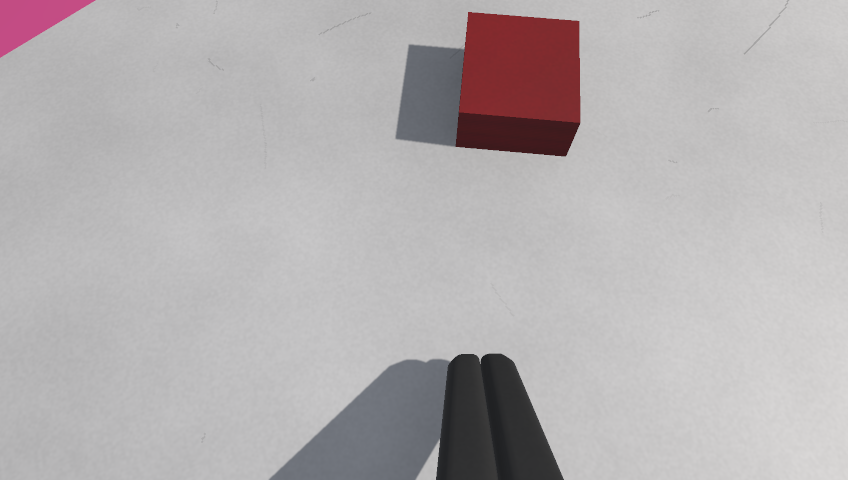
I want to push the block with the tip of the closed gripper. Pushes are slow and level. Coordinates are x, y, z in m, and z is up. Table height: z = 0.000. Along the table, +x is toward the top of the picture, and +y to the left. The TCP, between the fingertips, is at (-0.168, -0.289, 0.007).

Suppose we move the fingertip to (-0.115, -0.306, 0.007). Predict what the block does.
It slides, and turns counterclockwise by about 25° (seen from above).

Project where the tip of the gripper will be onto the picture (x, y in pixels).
(555, 94)

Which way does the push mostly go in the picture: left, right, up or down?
up

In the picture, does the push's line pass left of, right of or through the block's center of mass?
Right of it
